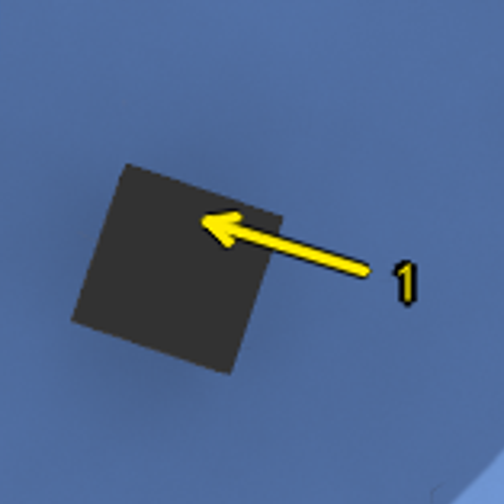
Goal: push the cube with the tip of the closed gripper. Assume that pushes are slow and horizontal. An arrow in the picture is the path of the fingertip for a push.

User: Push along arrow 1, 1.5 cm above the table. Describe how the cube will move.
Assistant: It slides, and turns counterclockwise by about 50° (seen from above).
